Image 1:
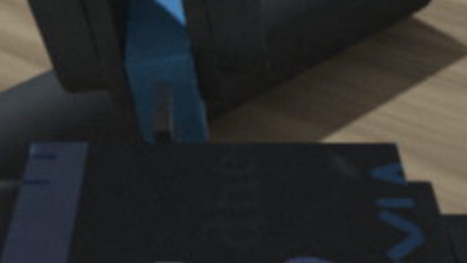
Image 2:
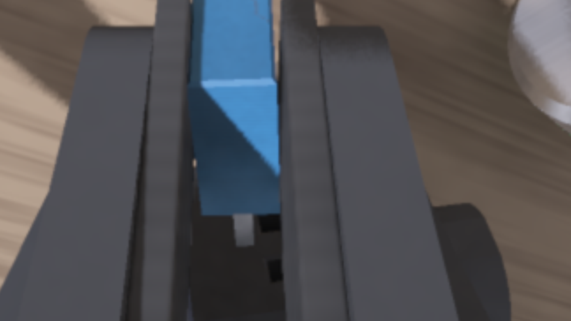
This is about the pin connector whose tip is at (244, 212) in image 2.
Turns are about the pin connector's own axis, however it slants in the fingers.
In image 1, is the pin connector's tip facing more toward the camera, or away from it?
Toward

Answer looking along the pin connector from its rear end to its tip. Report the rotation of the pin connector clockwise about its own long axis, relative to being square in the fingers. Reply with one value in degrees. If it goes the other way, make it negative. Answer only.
0
